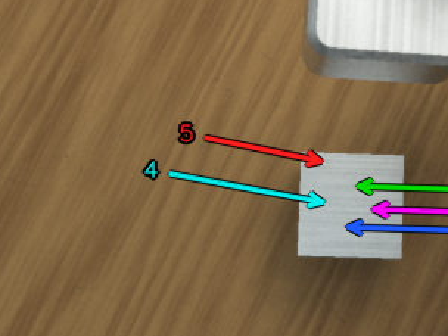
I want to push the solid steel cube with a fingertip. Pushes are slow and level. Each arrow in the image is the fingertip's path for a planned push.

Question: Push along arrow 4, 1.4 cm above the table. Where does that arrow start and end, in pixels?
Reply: From (170, 173) to (321, 202)

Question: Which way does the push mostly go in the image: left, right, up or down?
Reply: right

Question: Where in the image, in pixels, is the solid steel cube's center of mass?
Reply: (350, 208)

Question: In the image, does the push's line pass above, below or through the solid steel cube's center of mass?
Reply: Through it

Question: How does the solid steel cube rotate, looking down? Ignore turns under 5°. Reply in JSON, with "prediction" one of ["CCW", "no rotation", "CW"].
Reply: {"prediction": "no rotation"}
